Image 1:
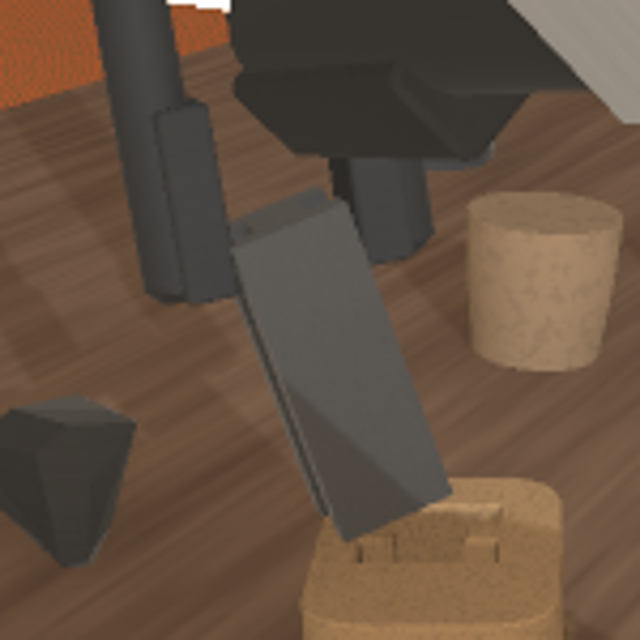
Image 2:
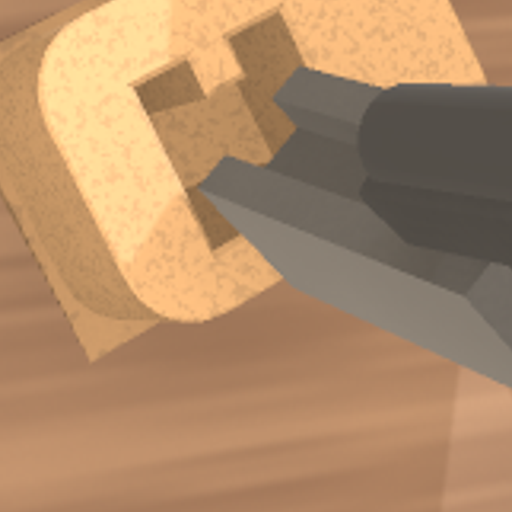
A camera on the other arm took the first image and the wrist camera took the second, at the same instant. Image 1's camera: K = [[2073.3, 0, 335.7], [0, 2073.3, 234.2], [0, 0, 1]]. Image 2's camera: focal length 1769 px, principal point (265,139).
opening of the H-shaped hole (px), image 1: (429,531)
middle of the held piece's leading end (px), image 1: (383,501)
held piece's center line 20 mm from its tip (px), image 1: (337,379)
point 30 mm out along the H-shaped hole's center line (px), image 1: (420,338)
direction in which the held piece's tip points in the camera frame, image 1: [0.34, 0.91, 0.24]
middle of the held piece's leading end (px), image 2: (295,178)
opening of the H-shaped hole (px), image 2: (250,128)
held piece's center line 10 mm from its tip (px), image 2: (347,196)
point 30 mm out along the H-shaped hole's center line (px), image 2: (372,100)
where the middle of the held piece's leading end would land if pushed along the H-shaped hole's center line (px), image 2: (277,180)
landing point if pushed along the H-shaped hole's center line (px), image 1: (384,532)
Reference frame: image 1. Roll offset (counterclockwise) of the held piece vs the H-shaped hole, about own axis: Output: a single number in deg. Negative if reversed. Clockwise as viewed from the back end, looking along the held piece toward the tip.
22
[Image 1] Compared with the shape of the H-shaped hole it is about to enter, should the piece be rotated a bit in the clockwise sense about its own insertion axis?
Yes
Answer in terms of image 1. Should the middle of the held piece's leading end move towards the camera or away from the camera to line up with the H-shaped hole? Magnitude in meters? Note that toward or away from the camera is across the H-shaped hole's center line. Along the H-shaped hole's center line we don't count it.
0.000 m
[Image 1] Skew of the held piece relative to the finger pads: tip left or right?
right
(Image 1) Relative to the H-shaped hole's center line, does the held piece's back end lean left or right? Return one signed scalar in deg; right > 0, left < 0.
-17
